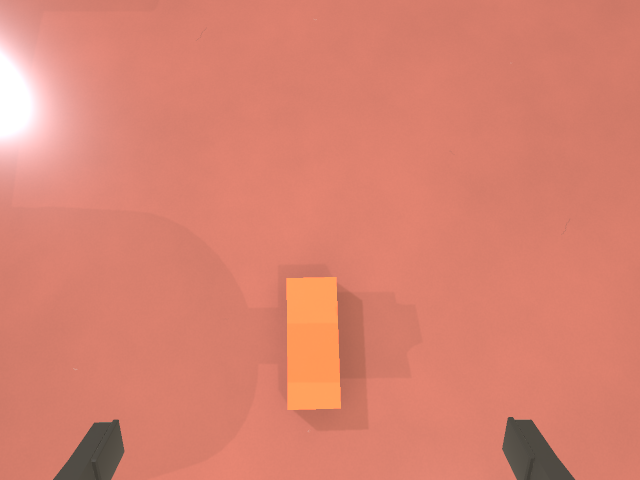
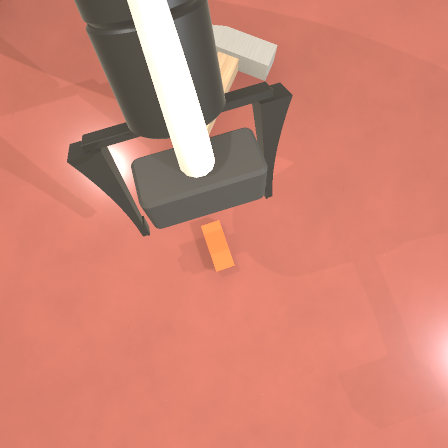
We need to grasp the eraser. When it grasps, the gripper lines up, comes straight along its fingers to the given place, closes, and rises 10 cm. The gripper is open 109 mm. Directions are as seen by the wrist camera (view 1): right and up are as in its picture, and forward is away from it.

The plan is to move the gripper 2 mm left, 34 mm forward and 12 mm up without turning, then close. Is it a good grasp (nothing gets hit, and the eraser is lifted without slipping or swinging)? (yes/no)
no

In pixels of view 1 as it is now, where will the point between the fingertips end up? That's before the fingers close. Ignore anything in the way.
[309, 361]

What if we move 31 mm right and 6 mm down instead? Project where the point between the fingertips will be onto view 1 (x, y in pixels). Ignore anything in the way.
[424, 456]

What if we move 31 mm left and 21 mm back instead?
[183, 469]

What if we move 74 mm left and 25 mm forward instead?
[96, 403]

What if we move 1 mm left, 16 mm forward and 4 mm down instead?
[311, 427]

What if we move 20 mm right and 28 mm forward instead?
[373, 400]

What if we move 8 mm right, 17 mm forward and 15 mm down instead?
[339, 458]
